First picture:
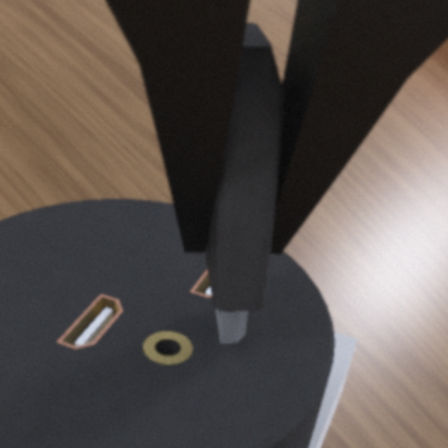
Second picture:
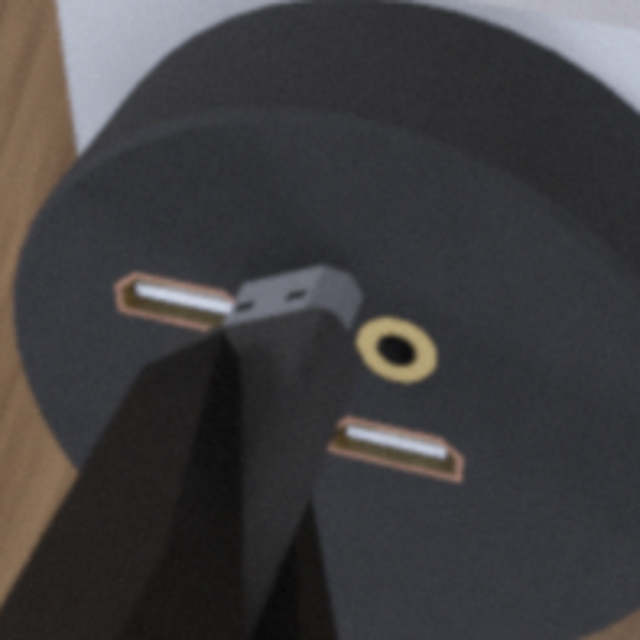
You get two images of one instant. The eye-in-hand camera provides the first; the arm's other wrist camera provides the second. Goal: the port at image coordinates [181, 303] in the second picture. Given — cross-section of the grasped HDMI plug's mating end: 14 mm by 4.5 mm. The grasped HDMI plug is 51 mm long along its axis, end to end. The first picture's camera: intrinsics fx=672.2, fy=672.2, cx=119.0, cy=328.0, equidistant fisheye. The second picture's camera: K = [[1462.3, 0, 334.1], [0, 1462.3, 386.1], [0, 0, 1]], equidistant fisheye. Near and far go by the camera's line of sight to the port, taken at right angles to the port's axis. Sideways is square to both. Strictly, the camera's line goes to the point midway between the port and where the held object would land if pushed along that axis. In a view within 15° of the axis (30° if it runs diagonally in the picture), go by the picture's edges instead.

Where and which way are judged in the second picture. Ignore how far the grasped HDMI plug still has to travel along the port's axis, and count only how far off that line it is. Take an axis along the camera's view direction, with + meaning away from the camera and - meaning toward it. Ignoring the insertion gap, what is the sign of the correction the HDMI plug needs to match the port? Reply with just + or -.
+
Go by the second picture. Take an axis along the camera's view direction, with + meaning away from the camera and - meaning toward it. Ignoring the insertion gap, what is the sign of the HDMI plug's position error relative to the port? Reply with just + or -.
-
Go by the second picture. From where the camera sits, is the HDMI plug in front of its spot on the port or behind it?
in front
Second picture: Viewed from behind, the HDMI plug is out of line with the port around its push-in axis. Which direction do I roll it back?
Clockwise
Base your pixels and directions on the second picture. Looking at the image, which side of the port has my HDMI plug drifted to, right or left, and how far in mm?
Right, 9 mm
